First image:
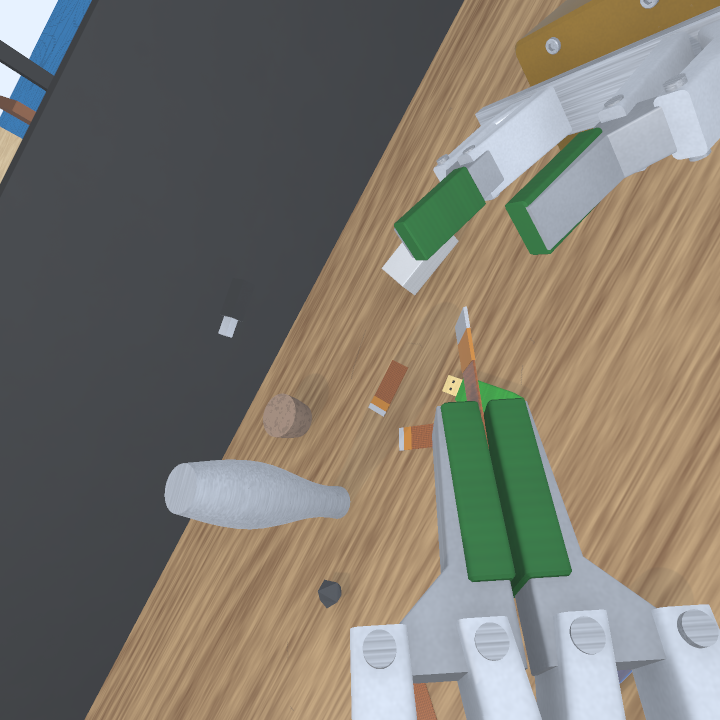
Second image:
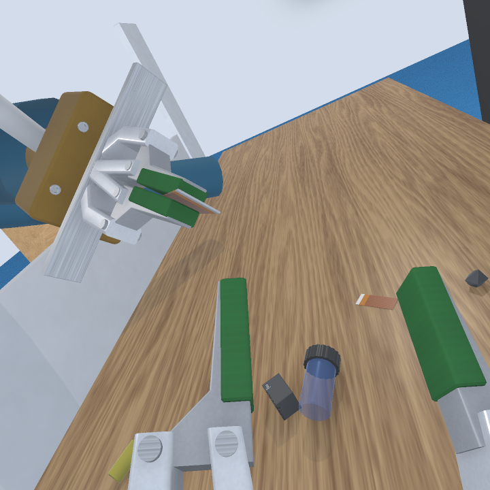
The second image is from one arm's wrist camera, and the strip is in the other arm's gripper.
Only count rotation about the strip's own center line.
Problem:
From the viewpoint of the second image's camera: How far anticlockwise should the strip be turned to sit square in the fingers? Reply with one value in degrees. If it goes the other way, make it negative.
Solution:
+4
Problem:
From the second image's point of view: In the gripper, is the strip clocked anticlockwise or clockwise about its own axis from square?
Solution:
Clockwise
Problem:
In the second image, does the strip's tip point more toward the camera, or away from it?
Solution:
Toward
